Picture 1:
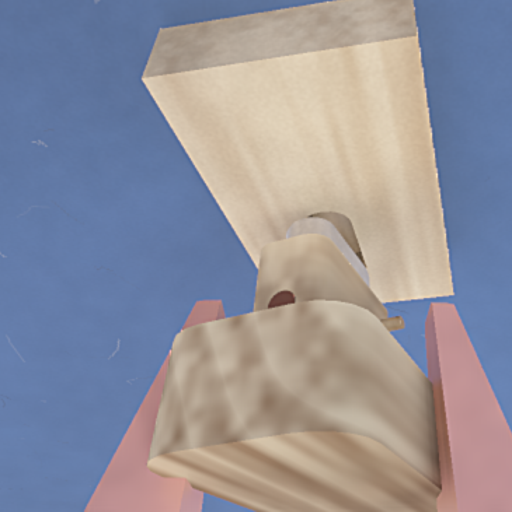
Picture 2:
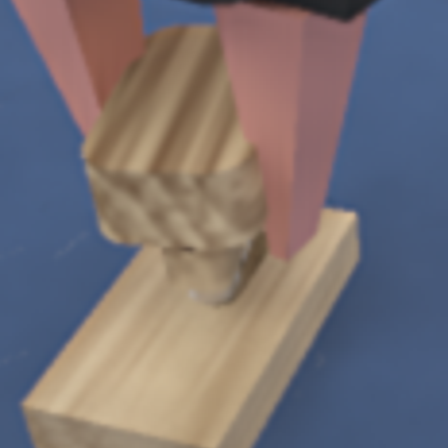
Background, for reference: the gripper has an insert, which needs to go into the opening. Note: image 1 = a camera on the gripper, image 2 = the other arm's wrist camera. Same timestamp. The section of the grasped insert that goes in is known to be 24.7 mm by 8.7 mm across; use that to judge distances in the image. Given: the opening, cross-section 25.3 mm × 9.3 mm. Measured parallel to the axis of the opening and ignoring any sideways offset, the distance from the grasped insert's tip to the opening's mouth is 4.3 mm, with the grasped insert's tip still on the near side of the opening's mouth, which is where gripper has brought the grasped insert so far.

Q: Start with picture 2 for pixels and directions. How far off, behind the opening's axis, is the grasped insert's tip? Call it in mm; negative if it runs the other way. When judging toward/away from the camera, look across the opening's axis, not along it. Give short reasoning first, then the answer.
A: Picture 2: tip at (222, 266), opening at (236, 266)
Picture 1: tip at (330, 252), opening at (337, 249)
Let g be the gap along the axis, d the offset away from picture 2's camera, and s the offset to the right in picture 2
s ≈ -2.8 mm
In picture 2 it looks 0.4 mm out along the axis: 0.78 g + 0.62 d = 0.4
In picture 1 it looks -1.2 mm across the axis (right is positive): 0.69 d - 0.72 s = -1.2
Solving: g = 4.2 mm, d = -4.7 mm
Answer: -4.7
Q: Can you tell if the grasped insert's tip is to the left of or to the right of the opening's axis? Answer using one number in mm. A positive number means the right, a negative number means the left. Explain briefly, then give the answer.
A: Tip at (222, 266), opening at (236, 266)
Gap along the axis ≈ 4.3 mm
Pushed straight in, it lands at (224, 282)
Its miss has a component of 13.7 px to the left
Scale that way ≈ 4.92 px/mm
Offset = 13.7 / 4.92 = 2.8 mm
Answer: -2.8
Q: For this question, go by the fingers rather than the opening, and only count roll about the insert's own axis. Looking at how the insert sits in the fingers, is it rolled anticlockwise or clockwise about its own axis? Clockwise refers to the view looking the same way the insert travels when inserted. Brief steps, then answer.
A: Across its tip, its midline runs from (202, 265) to (242, 267)
Square in the fingers, that would run from (206, 260) to (238, 273)
So it's rolled about 25° anticlockwise
Answer: Anticlockwise
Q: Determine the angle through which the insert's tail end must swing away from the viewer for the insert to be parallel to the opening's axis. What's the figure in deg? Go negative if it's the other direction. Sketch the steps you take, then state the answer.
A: If it were straight, the insert would be seen about 52° from end-on
It's seen about 52° from end-on
Its tail end leans 52 - 52 = 0°
Answer: 0
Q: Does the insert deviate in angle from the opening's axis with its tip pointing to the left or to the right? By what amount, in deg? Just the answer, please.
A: 0 deg
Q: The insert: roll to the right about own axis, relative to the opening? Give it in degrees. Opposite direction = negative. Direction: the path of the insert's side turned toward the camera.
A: +11
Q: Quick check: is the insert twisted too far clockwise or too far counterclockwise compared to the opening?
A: counterclockwise
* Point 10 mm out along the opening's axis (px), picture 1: (336, 293)
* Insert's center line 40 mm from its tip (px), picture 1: (323, 485)
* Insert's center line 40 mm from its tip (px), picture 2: (194, 95)
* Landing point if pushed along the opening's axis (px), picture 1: (331, 234)
